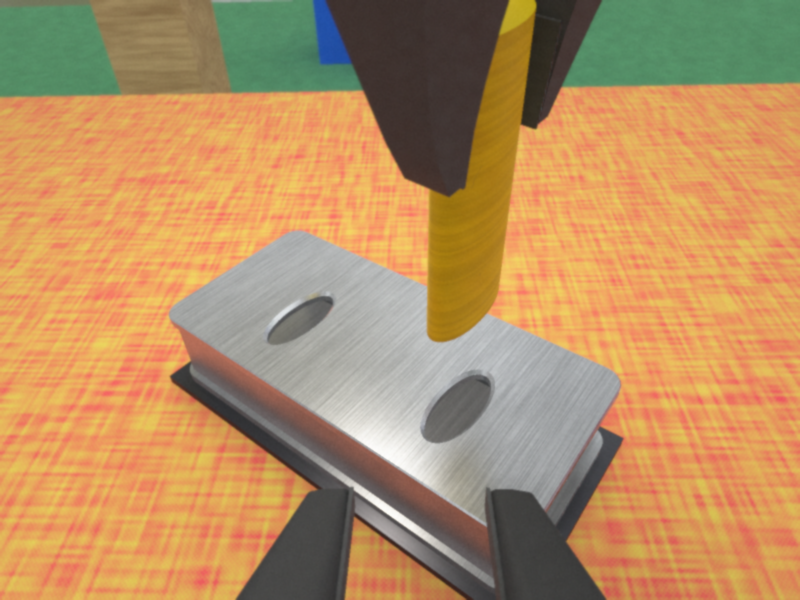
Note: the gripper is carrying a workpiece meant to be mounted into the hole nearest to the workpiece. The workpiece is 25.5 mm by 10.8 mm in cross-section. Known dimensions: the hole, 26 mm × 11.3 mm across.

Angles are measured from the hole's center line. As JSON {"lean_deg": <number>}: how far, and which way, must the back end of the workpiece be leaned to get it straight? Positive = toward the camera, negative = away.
{"lean_deg": -3}

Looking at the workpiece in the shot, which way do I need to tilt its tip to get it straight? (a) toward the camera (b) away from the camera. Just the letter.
a

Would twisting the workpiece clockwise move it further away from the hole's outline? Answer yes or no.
No

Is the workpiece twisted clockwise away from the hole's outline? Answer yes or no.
No
